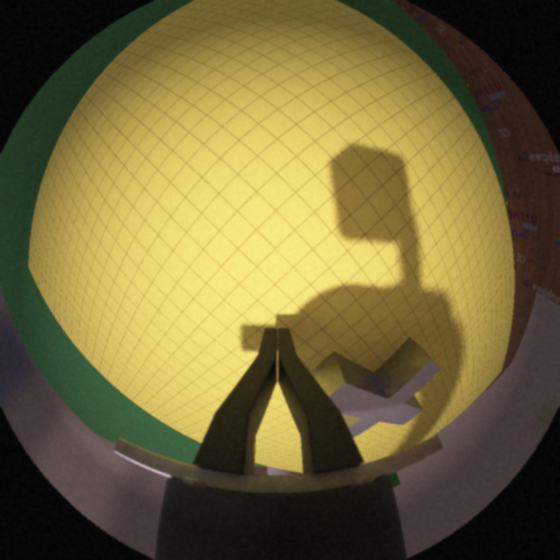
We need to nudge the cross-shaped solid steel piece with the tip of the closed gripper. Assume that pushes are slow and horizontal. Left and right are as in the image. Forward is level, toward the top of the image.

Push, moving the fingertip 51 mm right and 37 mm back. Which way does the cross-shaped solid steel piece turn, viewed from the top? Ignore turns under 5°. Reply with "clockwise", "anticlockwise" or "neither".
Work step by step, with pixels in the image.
The push goes from (277, 344) to (359, 384).
In the image, it goes mostly right.
The center of mass is at (377, 398).
The push's line passes through the center of mass.
Pushing right, through the center of mass, slides it with almost no turn.
Answer: neither
